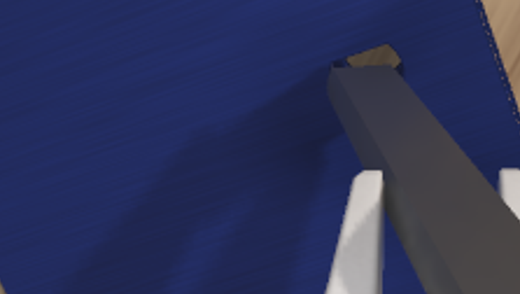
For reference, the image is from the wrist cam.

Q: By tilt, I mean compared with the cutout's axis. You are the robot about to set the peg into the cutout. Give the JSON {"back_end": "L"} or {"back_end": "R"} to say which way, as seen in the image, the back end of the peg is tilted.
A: {"back_end": "R"}
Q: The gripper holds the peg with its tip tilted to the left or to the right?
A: The tip is tilted to the left.
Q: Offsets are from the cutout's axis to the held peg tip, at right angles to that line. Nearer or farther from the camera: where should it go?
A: nearer
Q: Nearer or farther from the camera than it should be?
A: farther
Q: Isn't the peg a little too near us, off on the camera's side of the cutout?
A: No
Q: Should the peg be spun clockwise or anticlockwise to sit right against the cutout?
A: anticlockwise
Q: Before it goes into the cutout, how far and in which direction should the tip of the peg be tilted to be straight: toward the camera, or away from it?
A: 7° toward the camera
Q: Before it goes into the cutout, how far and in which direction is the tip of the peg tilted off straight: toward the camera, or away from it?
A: 7° away from the camera
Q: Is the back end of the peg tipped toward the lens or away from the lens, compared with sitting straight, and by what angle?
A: Toward the lens, 7°
